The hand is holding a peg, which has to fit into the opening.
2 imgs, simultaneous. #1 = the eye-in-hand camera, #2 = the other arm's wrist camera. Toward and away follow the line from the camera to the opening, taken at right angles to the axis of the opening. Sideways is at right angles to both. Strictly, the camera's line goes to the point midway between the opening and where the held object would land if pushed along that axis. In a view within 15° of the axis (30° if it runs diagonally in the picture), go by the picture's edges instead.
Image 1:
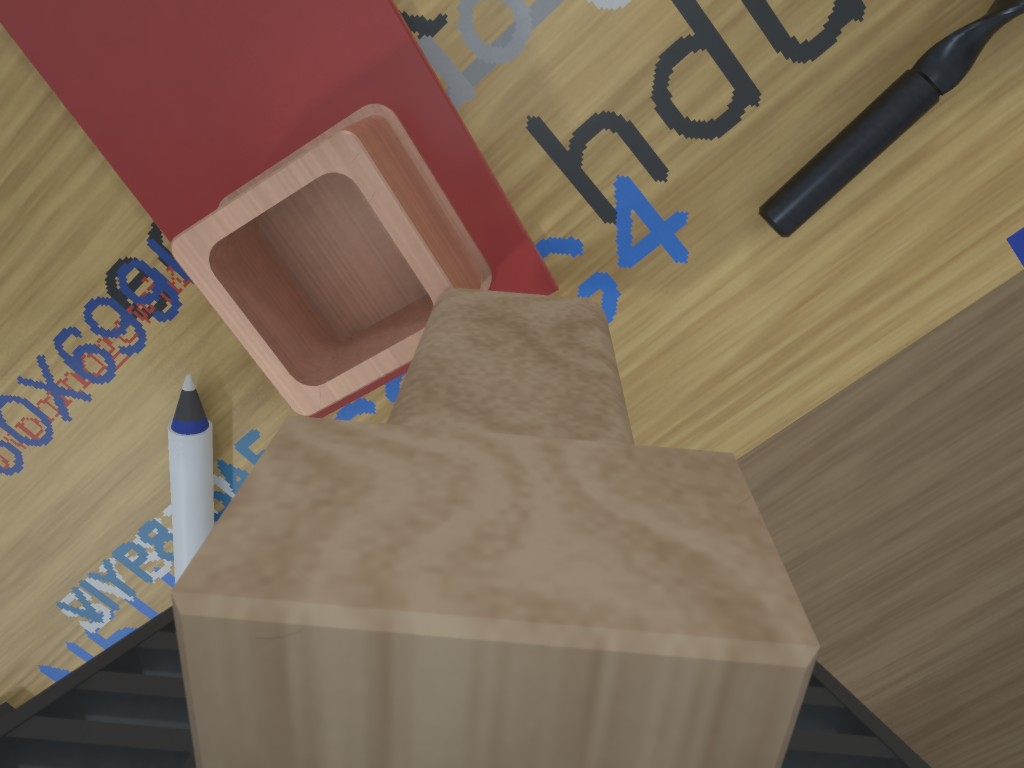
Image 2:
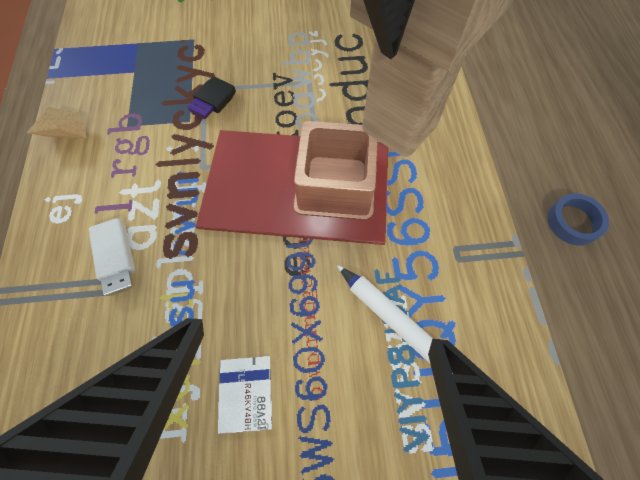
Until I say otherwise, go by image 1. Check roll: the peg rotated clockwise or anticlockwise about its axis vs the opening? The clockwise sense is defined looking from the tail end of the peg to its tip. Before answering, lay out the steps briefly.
Across its tip, its midline runs from (431, 366) to (599, 380)
Matched to the opening, that would run from (445, 409) to (589, 334)
So it's rolled about 35° clockwise
Answer: clockwise
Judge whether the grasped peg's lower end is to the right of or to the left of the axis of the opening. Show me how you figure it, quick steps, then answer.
Tip at (515, 373), opening at (322, 286)
Gap along the axis ≈ 0.1 mm
Pushed straight in, it lands at (515, 372)
Its miss has a component of 211.5 px to the right
Scale that way ≈ 5.49 px/mm
Offset = 211.5 / 5.49 = 38.5 mm
Answer: right
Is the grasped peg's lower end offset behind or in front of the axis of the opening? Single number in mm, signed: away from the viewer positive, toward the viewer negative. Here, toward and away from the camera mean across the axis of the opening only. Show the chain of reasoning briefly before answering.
Image 1: tip at (515, 373), opening at (322, 286)
Image 2: tip at (400, 125), opening at (337, 153)
Let g be the gap along the axis, d the offset away from image 1's camera, and s the offset to the right in image 1
s ≈ 38.5 mm
In image 1 it looks -10.9 mm out along the axis: 0.4 g + 0.86 d - 0.31 s = -10.9
In image 2 it looks 16.6 mm out along the axis: 0.6 g - 0.66 d + 0.45 s = 16.6
Solving: g = 0.1 mm, d = 1.2 mm
Answer: 1.2
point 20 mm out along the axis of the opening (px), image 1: (288, 324)
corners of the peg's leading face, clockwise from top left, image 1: (434, 286), (609, 300), (589, 452), (429, 439)
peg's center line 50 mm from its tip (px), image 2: (422, 43)
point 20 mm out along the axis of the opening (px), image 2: (338, 127)
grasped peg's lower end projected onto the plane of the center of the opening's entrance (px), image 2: (400, 125)
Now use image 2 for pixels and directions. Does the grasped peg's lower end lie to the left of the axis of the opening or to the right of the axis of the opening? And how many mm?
right, 29.8 mm
